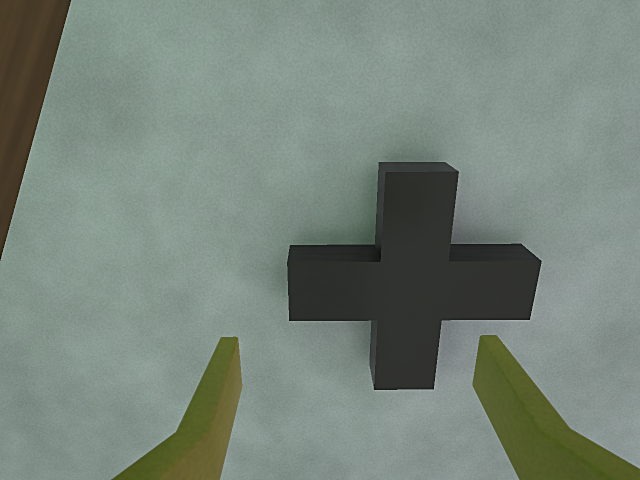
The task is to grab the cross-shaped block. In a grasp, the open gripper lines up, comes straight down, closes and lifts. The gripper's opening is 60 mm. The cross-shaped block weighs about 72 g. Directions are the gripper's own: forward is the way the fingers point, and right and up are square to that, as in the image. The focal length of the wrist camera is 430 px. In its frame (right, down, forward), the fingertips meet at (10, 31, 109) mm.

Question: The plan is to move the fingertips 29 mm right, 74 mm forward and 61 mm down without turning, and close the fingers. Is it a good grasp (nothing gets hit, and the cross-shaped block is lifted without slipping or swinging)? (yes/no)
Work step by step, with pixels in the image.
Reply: Open fingertips: (337, 370) and (465, 369)
Their height above the table: 5 mm
Way in: clear.
The fingers overlap it by 13 mm from their tips.
Width at the pads: 26 mm
Once gripped, the pads press on it head-on.
Weight: about 72 g
Center of mass: (407, 281), 46 mm horizontally from the middle of where it's gripped
The pads can hold that.
Answer: yes
